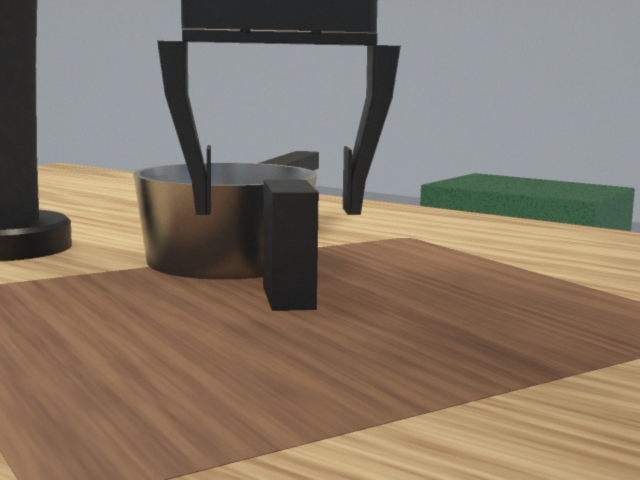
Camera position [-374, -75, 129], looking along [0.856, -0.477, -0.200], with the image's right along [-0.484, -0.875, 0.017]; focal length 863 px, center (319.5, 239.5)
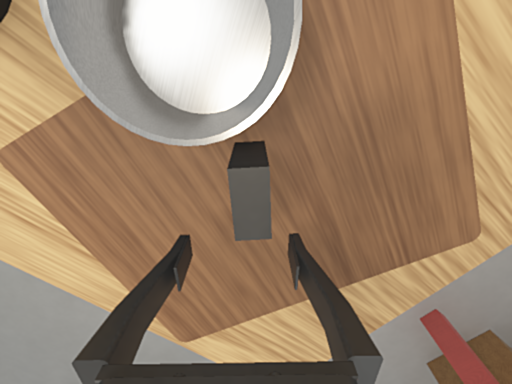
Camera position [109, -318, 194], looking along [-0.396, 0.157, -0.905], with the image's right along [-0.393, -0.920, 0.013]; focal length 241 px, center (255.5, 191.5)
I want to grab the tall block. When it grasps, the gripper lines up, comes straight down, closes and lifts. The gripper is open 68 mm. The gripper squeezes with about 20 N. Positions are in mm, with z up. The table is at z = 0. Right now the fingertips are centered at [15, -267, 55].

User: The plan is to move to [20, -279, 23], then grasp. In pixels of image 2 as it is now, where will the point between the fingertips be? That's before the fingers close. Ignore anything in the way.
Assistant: [251, 210]

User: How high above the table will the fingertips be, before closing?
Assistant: 23 mm

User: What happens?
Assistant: It's held firmly, and lifts cleanly.

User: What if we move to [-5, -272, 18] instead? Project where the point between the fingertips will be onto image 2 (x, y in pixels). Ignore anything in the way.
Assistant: [256, 233]

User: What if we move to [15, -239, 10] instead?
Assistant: [213, 223]
